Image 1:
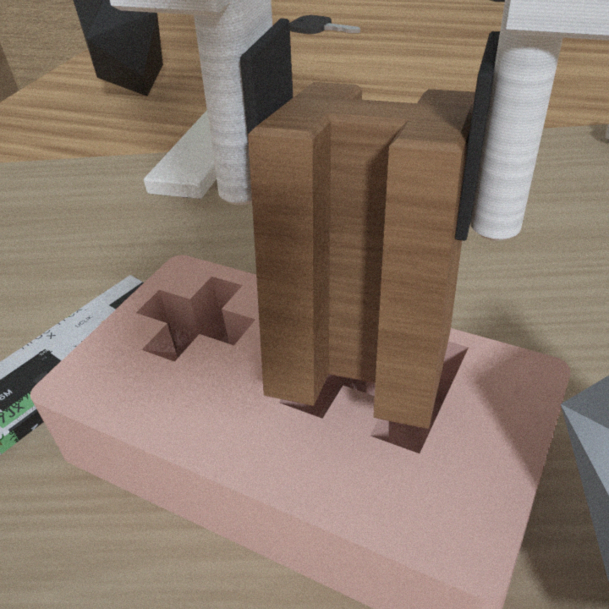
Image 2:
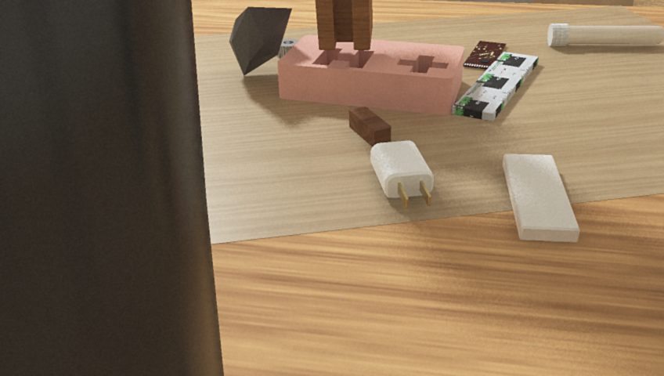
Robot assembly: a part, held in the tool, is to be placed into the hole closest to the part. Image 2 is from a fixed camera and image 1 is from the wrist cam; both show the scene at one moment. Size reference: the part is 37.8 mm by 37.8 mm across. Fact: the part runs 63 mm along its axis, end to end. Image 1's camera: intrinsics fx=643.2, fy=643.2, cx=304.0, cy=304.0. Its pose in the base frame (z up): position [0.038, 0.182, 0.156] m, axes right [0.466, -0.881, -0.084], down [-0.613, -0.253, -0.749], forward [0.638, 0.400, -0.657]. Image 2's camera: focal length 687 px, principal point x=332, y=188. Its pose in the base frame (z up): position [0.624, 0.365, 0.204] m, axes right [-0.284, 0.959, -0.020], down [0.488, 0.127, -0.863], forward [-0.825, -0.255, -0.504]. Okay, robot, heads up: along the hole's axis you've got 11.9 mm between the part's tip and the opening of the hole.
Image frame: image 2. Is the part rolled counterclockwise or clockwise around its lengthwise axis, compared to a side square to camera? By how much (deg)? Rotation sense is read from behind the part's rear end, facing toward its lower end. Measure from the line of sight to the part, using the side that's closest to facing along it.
Clockwise, 6°
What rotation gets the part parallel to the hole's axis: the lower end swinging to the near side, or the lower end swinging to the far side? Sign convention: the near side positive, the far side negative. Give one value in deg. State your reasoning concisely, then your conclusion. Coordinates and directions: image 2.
If it were straight, the part would be seen about 72° from end-on
It's seen about 62° from end-on
Its rear end leans 72 - 62 = 10° to the near side, so its lower end points to the far side
=> 10
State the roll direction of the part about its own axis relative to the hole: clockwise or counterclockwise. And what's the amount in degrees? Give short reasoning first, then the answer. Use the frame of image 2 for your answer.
Across its lower end, its midline runs from x=323, y=38 to x=370, y=38
Matched to the hole, that would run from x=324, y=36 to x=369, y=40
So it's rolled about 11° counterclockwise
=> Counterclockwise, 11°
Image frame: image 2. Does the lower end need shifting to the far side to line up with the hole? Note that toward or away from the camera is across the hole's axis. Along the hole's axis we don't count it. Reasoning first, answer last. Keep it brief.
Image 2: lower end at x=346, y=38, hole at x=343, y=57
Image 1: lower end at x=362, y=365, hole at x=376, y=374
Let g be the gap along the axis, d the offset away from image 2's camera, and s the offset to the right in image 2
s ≈ 2.2 mm
In image 2 it looks 14.1 mm out along the axis: 0.94 g + 0.33 d = 14.1
In image 1 it looks 2.1 mm out along the axis: 0.67 g - 0.73 d + 0.1 s = 2.1
Solving: g = 12.0 mm, d = 8.5 mm
=> No
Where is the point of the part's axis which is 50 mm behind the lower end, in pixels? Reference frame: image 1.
x=371, y=171
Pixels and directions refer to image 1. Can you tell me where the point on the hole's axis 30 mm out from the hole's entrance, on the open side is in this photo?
x=375, y=288
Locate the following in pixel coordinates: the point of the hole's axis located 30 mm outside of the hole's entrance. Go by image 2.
x=343, y=18
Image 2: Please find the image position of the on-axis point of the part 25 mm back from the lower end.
x=345, y=7
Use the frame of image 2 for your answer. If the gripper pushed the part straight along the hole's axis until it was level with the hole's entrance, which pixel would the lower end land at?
x=346, y=53
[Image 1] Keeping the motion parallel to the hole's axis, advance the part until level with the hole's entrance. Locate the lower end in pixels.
x=363, y=397
